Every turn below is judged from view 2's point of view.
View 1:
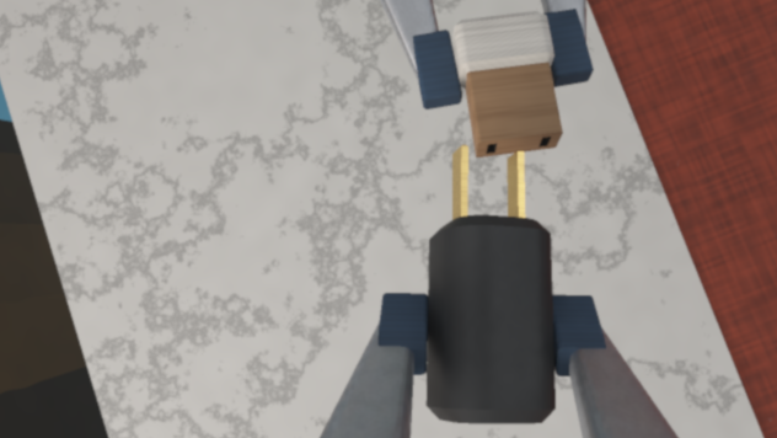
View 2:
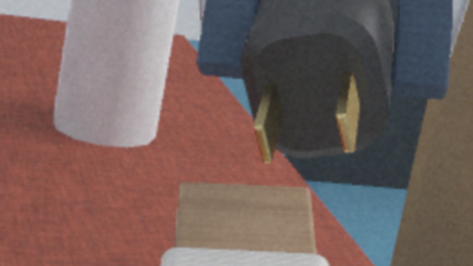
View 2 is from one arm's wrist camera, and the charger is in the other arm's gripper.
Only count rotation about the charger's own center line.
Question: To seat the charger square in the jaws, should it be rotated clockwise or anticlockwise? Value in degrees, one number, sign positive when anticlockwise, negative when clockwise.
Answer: -16
